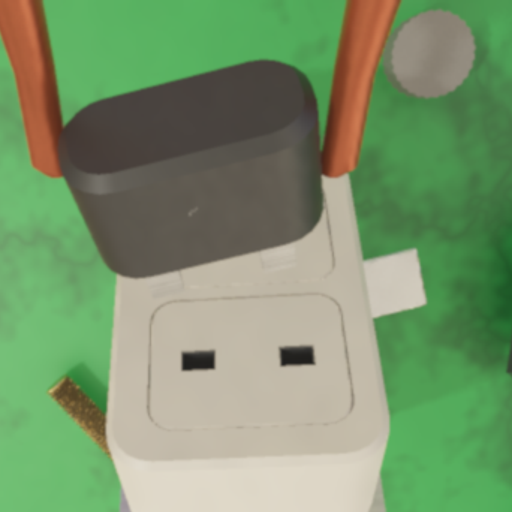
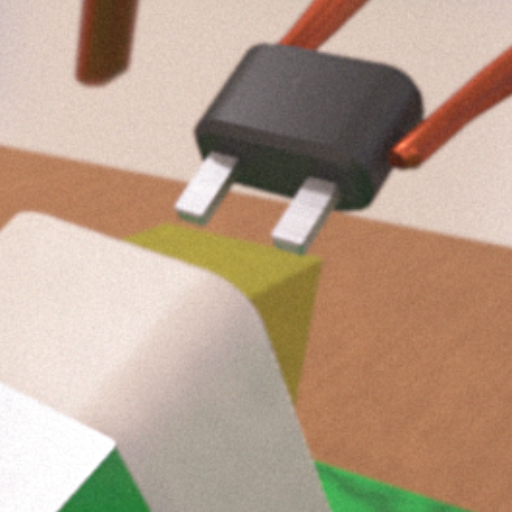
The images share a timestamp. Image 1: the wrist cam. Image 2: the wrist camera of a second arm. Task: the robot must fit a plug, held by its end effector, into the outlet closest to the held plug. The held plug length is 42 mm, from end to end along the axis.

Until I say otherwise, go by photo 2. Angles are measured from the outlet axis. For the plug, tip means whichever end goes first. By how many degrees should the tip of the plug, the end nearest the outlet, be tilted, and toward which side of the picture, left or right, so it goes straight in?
8° to the left
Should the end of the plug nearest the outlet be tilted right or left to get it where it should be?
left
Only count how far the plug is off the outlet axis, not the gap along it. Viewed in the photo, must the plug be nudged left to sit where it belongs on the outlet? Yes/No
No
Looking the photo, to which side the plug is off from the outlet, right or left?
Left
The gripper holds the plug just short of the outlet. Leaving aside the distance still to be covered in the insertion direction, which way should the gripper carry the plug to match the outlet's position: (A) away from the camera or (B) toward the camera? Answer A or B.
B
